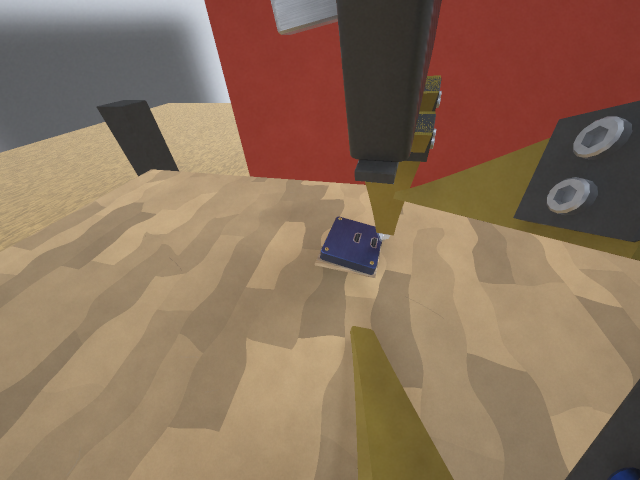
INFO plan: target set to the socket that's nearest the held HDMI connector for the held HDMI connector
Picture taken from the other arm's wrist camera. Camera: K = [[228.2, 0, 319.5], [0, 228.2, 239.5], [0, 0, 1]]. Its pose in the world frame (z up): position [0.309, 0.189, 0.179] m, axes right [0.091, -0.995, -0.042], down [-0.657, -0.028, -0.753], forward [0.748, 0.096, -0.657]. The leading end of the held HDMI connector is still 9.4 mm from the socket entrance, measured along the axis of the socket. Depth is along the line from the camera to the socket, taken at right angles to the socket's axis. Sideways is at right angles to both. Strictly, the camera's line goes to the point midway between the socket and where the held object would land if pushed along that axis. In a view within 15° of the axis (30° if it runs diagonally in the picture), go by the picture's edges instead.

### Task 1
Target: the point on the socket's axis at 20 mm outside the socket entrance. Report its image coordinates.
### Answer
(379, 228)
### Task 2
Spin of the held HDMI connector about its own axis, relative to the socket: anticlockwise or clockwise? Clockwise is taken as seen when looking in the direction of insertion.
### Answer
Anticlockwise
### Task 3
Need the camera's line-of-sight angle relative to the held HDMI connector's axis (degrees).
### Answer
34.2 degrees
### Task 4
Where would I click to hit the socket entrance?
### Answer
(373, 242)
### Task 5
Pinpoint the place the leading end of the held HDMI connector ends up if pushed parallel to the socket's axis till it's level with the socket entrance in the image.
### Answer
(377, 242)
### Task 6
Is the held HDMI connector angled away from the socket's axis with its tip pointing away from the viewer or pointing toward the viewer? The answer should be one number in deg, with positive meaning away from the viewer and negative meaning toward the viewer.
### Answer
16.8
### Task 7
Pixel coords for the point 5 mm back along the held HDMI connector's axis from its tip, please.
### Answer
(381, 233)
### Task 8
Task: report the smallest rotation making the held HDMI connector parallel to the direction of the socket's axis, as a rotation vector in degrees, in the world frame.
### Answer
[4, 16, 2]
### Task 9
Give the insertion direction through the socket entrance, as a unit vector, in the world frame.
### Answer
[0.03, 0.14, -0.99]
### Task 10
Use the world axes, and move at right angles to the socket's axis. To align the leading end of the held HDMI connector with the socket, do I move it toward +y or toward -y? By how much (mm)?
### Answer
+y, 4.0 mm
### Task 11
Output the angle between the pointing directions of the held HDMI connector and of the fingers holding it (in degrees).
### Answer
11.3 degrees
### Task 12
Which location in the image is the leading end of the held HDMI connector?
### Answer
(380, 236)
